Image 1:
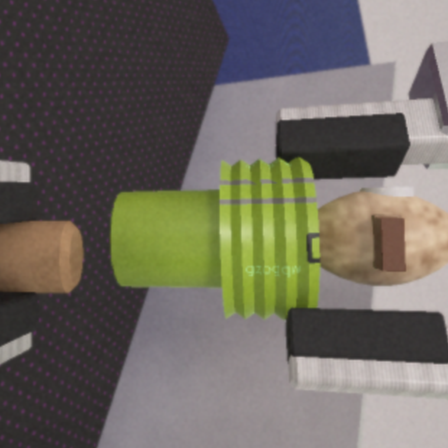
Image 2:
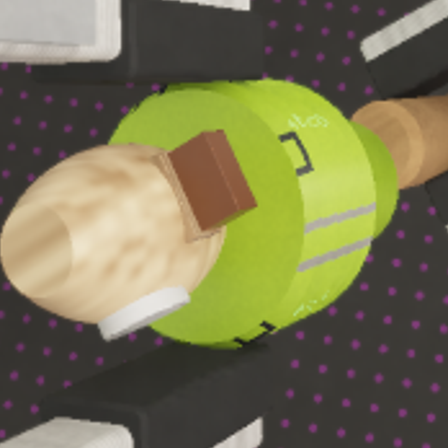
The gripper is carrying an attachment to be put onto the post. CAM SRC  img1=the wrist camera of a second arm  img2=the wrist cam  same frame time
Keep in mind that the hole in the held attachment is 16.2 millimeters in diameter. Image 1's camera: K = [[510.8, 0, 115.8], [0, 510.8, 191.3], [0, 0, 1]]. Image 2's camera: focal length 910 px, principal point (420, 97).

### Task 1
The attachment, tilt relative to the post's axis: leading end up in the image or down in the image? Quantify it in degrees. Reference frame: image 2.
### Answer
1° down
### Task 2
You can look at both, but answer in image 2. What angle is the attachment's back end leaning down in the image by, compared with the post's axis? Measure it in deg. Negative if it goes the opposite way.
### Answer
-1
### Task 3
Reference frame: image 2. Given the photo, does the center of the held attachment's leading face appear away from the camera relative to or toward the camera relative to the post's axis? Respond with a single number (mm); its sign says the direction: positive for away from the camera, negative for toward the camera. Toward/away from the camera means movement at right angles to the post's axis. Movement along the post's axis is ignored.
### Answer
+3
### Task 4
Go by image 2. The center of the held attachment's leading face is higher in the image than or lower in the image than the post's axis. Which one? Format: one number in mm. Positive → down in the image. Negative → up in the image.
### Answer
+5
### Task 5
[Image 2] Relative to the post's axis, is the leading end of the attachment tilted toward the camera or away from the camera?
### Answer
Away
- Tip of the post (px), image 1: (76, 256)
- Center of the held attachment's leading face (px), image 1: (122, 238)
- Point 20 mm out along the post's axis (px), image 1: (170, 257)
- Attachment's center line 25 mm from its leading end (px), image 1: (238, 238)
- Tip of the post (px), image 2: (378, 147)
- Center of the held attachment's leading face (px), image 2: (339, 184)
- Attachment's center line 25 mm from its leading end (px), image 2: (255, 202)
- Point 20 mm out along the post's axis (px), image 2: (311, 159)
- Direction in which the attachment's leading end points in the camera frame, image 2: [0.37, -0.01, 0.93]
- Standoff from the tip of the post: 9 mm
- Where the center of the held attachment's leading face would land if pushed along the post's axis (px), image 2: (368, 177)
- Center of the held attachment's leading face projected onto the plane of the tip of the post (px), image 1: (80, 238)
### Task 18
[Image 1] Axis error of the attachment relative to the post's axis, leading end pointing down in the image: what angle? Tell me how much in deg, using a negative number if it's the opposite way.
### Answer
0
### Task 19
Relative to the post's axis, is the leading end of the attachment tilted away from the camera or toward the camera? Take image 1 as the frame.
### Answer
Away
